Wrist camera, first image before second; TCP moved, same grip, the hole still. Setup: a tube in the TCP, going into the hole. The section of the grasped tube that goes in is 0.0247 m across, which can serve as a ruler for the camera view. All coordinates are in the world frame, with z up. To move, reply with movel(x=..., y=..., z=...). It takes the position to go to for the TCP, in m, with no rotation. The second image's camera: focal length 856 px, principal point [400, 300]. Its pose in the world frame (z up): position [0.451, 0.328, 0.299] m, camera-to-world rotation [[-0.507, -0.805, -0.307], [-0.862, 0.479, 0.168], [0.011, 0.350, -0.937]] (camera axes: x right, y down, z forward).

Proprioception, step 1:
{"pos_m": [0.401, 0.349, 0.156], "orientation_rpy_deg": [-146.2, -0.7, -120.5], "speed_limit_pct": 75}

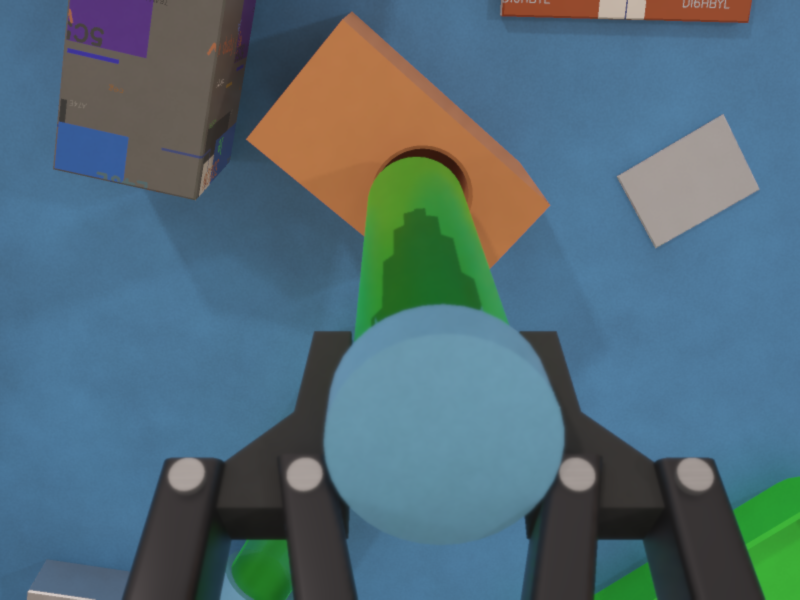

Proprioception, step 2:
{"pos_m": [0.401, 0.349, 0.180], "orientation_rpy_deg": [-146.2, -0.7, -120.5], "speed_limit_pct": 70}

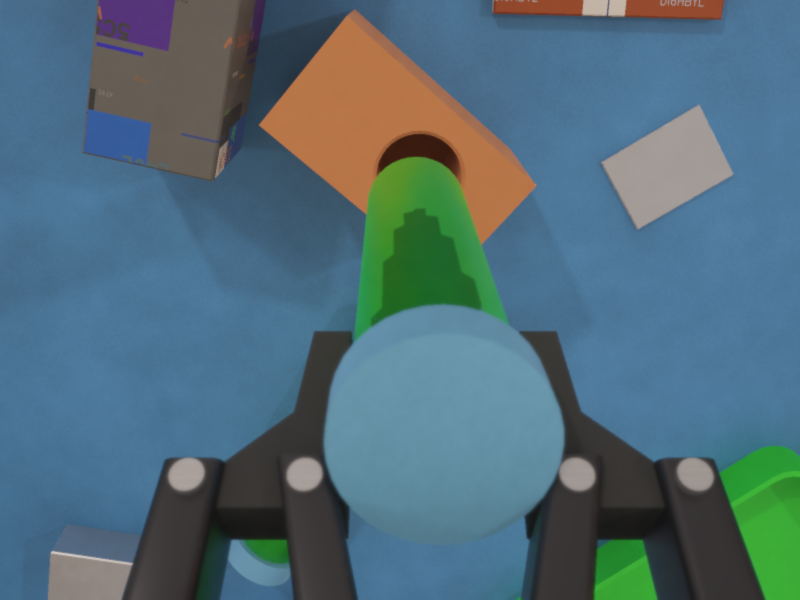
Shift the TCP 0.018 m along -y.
movel(x=0.401, y=0.331, z=0.180)
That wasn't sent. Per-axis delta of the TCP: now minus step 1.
[0.000, 0.000, 0.024]
